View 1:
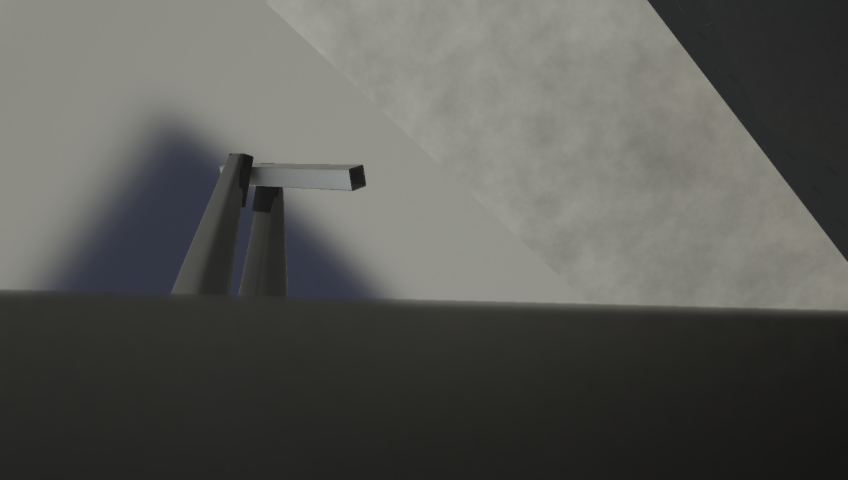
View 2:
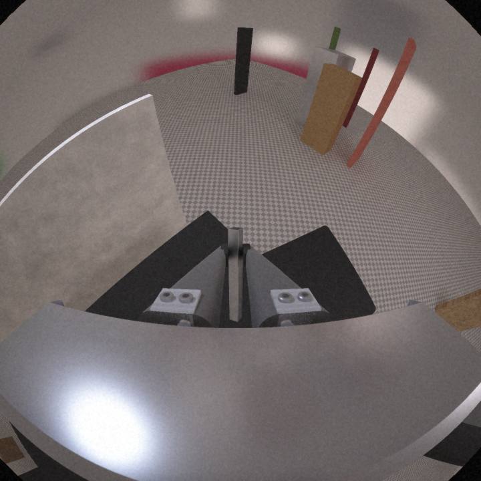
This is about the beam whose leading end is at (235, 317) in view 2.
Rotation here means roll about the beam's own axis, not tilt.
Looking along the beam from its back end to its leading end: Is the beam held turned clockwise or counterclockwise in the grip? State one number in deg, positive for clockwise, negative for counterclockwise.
26
